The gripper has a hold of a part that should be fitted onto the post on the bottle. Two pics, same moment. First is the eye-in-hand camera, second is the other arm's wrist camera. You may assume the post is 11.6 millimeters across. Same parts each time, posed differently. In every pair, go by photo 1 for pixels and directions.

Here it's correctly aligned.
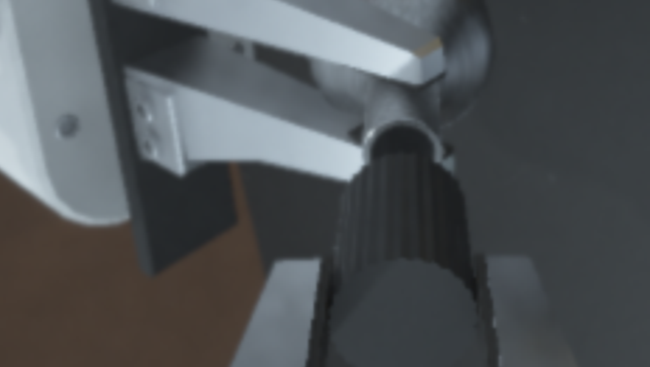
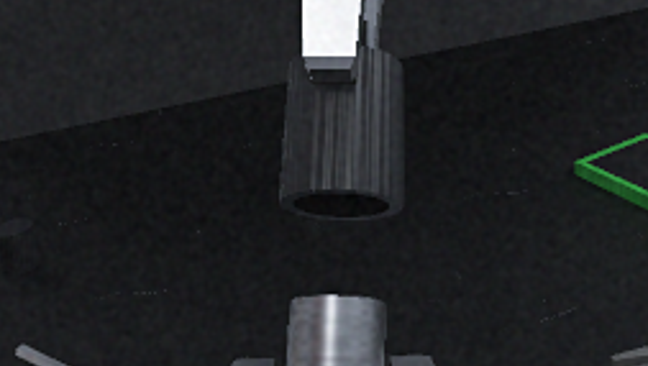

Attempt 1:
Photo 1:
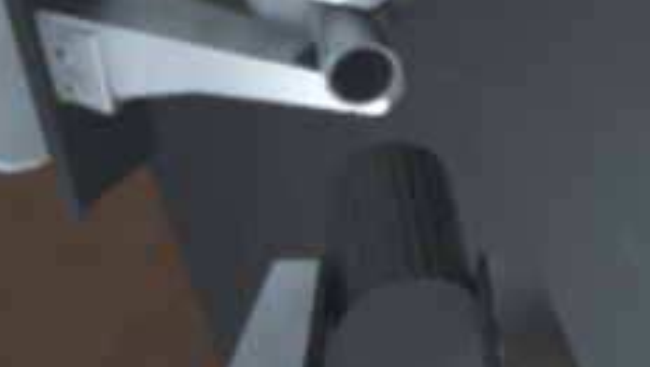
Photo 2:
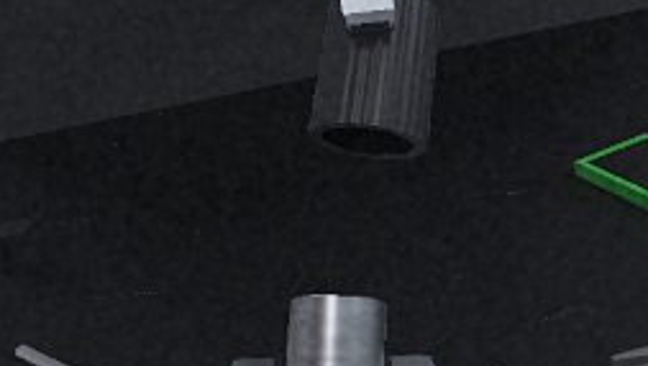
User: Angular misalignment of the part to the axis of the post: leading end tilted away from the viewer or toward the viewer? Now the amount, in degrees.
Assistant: 6° toward
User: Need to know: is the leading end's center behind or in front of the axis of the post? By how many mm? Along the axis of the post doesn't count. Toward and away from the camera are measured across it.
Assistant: 3.1 mm behind
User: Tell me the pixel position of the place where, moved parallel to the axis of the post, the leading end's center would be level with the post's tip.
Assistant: (362, 94)

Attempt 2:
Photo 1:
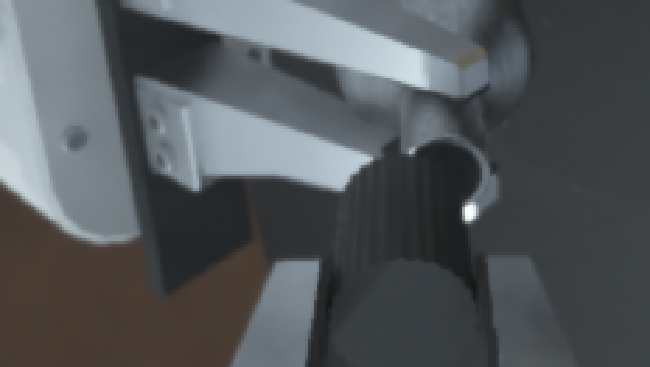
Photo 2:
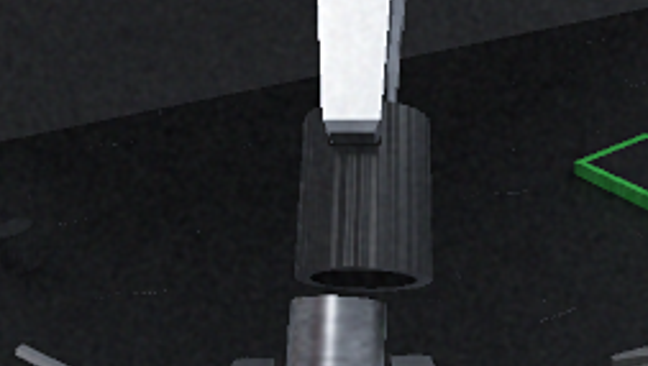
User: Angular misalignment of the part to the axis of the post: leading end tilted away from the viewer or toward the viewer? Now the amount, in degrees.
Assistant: 0°
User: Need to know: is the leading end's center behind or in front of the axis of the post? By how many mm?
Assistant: 3.2 mm behind
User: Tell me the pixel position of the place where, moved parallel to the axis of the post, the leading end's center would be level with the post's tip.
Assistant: (401, 199)
